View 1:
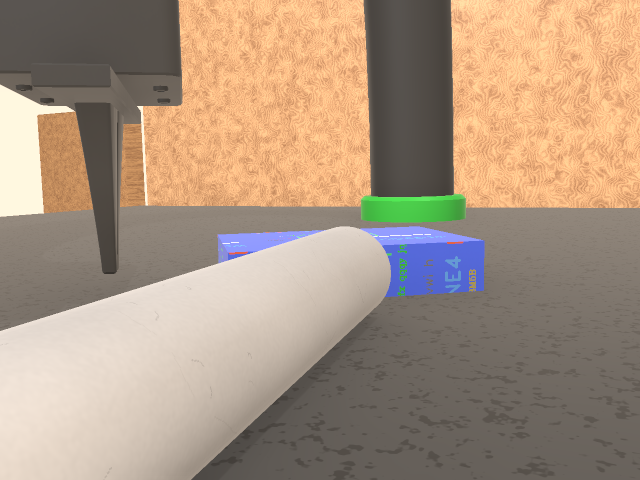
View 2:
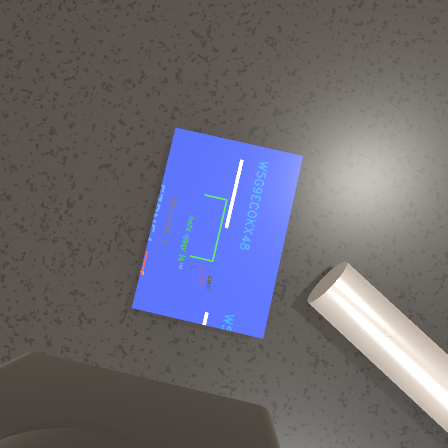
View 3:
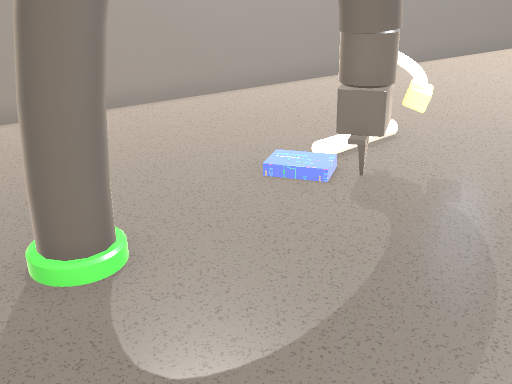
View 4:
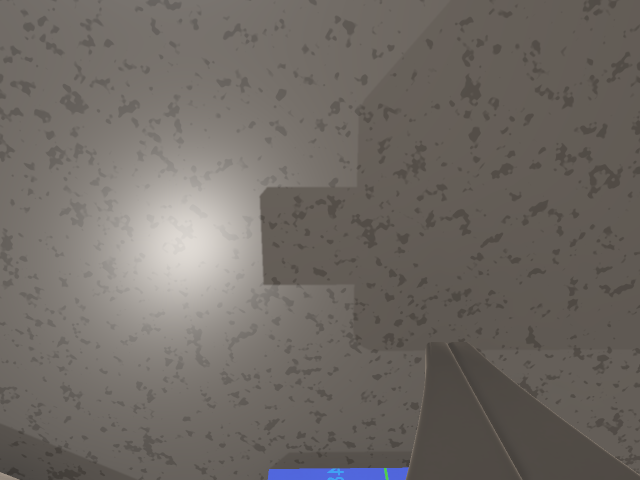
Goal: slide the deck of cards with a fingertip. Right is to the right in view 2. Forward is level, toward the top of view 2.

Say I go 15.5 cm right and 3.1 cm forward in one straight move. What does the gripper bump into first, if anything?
The solid steel rod
